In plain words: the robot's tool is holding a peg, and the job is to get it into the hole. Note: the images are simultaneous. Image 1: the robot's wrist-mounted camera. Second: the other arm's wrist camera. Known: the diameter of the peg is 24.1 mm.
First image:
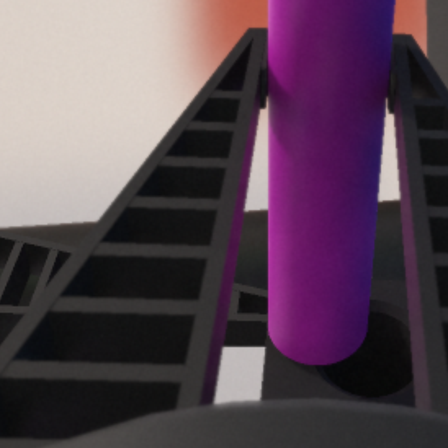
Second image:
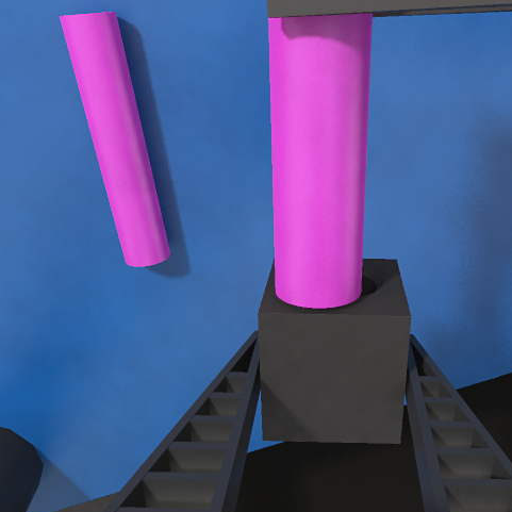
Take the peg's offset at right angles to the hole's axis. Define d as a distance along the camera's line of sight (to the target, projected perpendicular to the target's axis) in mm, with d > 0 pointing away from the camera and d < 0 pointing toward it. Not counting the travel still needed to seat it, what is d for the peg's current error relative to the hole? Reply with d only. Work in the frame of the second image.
-12.7
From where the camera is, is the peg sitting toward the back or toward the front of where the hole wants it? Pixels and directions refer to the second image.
front
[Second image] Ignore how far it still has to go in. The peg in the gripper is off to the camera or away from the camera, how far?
To the camera, 12.7 mm.
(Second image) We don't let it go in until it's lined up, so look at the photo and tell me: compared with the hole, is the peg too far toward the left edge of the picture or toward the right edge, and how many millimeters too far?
Toward the left edge, 5.3 mm
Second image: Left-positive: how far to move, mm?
-5.3 mm
